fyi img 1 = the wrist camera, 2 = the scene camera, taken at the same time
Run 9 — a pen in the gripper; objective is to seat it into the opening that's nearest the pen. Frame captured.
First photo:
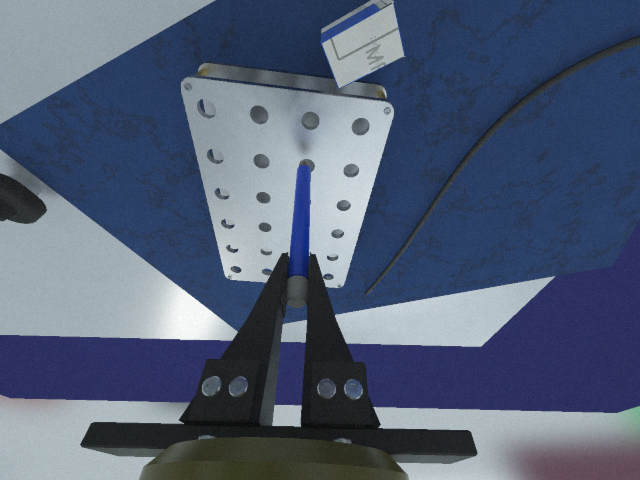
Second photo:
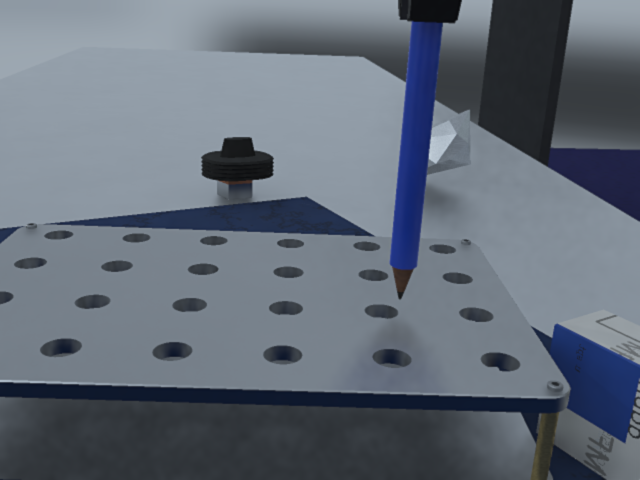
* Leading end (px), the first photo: (304,161)
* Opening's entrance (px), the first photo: (306,166)
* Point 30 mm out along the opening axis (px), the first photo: (304,188)
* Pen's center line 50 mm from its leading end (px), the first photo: (302,202)
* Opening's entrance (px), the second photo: (381,311)
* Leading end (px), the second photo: (399,299)
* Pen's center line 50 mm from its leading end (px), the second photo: (412,167)
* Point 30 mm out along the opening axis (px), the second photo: (387,234)
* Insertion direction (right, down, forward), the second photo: [-0.04, 0.94, 0.33]
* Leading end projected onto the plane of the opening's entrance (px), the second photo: (398,309)
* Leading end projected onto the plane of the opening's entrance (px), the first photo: (304,158)
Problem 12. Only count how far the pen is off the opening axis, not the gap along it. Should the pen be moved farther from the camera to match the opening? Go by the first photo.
Yes
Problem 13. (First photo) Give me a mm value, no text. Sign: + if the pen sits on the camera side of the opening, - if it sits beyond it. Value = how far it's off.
6.6
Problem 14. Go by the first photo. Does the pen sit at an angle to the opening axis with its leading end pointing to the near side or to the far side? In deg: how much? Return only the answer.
0°
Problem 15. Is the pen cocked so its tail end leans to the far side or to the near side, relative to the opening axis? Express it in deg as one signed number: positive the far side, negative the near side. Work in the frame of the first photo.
0
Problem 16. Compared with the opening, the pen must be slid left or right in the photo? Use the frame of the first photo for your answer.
Right
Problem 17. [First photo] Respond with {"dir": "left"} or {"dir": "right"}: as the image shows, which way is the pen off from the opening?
{"dir": "left"}
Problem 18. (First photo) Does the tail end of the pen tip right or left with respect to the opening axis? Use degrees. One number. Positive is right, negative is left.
2
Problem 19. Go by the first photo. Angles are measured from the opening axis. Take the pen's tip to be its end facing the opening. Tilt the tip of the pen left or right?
Right
